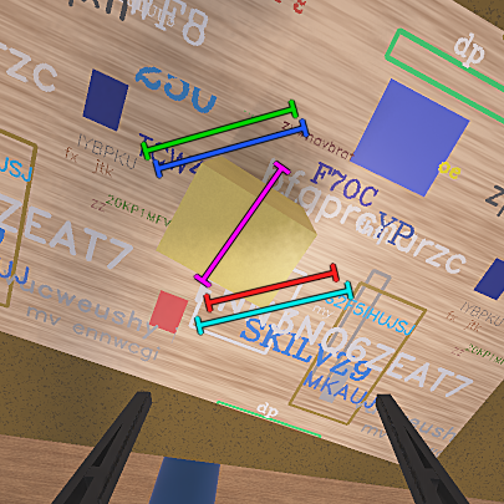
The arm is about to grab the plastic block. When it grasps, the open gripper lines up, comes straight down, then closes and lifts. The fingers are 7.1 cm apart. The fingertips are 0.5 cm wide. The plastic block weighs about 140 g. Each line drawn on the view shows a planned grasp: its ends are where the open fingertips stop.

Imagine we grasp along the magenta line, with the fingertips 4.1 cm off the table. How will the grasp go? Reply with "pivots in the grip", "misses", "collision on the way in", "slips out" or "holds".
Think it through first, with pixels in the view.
Open fingertips: (202, 280) and (281, 167)
Way in: clear.
The fingers overlap it by 2.3 cm from their tips.
Width at the pads: 4.3 cm
Once gripped, the pads press on it head-on.
Weight: about 140 g
Center of mass: (241, 225), 0.2 cm horizontally from the middle of where it's gripped
The pads can hold that.
Answer: holds
